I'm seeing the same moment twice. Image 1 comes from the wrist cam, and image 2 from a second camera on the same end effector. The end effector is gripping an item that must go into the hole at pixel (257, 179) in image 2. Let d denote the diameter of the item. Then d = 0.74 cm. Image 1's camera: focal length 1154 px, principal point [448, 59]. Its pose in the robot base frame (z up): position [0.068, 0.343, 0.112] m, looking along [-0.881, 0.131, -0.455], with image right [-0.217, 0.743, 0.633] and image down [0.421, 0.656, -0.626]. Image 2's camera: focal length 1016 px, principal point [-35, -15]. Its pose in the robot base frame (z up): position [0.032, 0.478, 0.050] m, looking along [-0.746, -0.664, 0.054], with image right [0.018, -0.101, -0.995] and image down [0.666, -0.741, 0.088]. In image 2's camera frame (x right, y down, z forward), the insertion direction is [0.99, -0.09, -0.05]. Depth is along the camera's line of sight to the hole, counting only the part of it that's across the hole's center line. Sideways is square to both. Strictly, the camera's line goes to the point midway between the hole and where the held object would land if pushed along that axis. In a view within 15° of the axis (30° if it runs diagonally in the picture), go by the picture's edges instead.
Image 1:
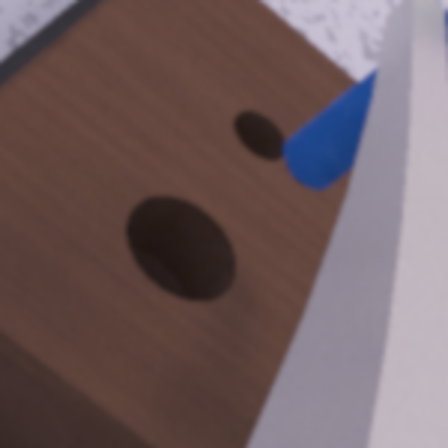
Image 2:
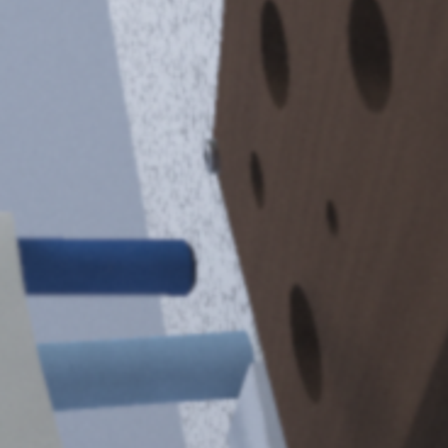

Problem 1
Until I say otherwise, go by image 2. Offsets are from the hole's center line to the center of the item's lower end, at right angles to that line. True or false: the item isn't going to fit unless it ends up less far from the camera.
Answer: False

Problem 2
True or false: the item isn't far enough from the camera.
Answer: True

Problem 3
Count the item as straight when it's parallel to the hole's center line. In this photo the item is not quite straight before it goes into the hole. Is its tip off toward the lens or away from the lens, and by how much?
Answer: Away from the lens, 4°

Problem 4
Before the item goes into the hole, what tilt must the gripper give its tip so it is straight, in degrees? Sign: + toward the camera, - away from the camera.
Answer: +4°

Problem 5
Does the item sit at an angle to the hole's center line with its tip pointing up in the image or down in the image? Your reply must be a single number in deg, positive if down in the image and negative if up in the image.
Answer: 5

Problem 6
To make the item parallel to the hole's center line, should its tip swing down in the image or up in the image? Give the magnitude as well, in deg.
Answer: 5 degrees up

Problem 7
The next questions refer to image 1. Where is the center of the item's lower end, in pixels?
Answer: [302, 168]

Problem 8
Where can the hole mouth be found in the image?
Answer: [260, 135]

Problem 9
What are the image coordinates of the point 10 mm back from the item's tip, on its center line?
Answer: [359, 122]

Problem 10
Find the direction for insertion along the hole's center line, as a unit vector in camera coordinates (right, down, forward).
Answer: [-0.63, 0.63, 0.46]

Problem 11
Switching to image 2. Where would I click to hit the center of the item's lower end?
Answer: [193, 267]

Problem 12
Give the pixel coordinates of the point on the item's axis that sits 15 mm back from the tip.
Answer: [80, 266]

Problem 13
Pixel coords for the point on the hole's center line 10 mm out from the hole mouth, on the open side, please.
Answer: [189, 185]

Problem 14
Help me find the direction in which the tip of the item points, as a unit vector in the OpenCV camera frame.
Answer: [1.00, 0.01, 0.00]

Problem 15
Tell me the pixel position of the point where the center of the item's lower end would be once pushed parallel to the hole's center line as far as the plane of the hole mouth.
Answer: [290, 260]

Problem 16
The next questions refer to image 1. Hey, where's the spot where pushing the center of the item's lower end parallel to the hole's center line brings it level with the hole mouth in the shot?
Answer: [242, 228]
